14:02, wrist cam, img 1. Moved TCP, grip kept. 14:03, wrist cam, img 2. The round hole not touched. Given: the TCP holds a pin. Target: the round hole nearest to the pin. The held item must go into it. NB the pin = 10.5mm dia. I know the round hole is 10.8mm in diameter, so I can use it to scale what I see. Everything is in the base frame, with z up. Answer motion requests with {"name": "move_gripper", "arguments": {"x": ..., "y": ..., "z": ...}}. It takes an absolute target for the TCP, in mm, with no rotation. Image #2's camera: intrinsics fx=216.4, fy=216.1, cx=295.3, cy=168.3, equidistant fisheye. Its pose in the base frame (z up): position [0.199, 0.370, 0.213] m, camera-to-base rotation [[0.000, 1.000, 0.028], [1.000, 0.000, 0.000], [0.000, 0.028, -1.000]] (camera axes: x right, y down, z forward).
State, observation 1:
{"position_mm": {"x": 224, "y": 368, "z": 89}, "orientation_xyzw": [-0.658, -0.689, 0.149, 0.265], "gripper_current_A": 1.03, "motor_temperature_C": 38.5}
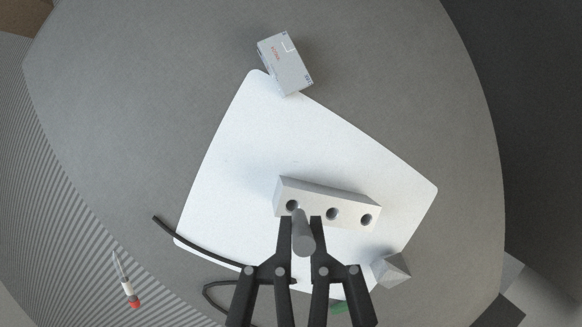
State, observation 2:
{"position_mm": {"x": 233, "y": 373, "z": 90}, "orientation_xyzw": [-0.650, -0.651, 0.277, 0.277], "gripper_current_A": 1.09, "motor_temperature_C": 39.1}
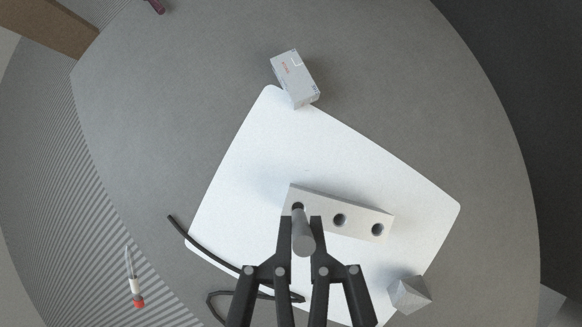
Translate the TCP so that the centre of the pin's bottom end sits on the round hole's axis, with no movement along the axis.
{"name": "move_gripper", "arguments": {"x": 233, "y": 373, "z": 90}}
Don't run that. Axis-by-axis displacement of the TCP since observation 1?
{"x": 9, "y": 5, "z": 1}
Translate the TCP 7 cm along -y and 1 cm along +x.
{"name": "move_gripper", "arguments": {"x": 243, "y": 303, "z": 90}}
